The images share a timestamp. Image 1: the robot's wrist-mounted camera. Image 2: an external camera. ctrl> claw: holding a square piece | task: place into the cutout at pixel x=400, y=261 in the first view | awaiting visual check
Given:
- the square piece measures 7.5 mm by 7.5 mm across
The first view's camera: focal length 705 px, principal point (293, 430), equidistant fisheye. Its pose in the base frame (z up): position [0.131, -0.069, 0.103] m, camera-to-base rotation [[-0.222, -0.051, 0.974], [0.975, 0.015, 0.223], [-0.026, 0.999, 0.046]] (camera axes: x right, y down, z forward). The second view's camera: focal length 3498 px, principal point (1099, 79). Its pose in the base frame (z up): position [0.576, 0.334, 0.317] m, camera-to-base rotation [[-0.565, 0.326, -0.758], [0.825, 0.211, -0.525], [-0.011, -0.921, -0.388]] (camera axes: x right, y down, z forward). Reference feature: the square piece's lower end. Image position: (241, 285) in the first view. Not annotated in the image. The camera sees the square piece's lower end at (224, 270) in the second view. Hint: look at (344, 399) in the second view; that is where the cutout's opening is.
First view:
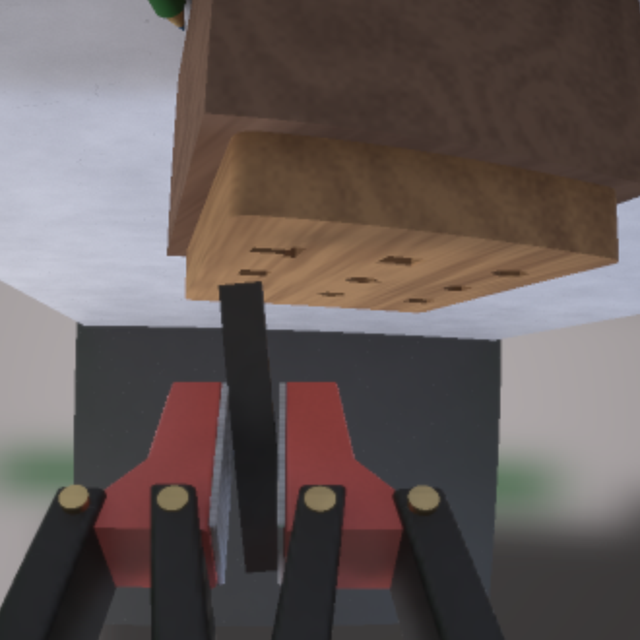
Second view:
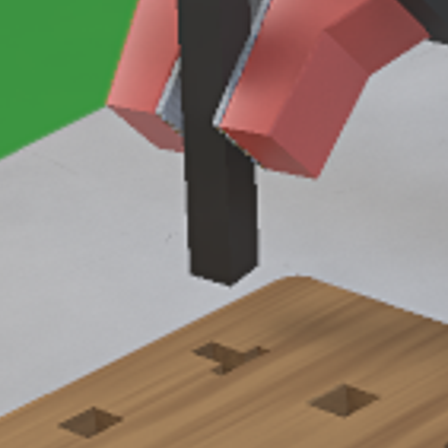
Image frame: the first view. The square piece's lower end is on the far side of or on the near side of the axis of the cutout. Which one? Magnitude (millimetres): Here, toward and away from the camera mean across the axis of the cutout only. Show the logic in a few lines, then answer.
The first view: leading end at (241, 285), cutout at (400, 261)
The second view: leading end at (224, 270), cutout at (344, 399)
Let g be the gap along the axis, d the offset away from the first view's camera, and s the offset to the right in the first view
s ≈ -30.2 mm
In the first view it looks 4.4 mm out along the axis: 0.98 g + 0.19 d + 0.02 s = 4.4
In the second view it looks 21.8 mm out along the axis: 0.89 g - 0.38 d - 0.25 s = 21.8
Solving: g = 8.5 mm, d = -17.6 mm
Final answer: 17.6 mm to the near side
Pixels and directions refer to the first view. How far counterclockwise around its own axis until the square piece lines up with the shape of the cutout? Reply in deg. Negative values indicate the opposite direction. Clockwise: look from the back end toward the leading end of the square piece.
-13
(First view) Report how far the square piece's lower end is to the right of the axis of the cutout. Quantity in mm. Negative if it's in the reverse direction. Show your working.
Leading end at (241, 285), cutout at (400, 261)
Gap along the axis ≈ 8.6 mm
Pushed straight in, it lands at (242, 239)
Its miss has a component of 158.1 px left
Scale that way ≈ 5.23 px/mm
Offset = 158.1 / 5.23 = 30.2 mm
Final answer: -30.2
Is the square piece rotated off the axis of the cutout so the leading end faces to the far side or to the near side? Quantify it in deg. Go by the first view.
3 deg to the near side
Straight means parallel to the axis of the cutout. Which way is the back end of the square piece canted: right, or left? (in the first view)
It's canted right.
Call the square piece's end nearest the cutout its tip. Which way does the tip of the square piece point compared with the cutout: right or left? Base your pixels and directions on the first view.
Left
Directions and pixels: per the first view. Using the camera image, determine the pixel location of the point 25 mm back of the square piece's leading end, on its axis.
(253, 424)
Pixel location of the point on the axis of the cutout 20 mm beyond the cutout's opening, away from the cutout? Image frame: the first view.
(398, 358)
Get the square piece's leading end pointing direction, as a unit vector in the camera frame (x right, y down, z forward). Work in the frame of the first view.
[-0.09, -0.99, -0.09]
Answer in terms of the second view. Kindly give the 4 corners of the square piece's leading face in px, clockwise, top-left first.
(189, 274), (218, 253), (259, 265), (231, 287)
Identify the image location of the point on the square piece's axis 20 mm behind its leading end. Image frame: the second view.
(219, 155)
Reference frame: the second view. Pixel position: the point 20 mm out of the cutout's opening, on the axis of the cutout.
(331, 277)
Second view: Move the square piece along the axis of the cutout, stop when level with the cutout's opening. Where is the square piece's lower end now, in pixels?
(230, 320)
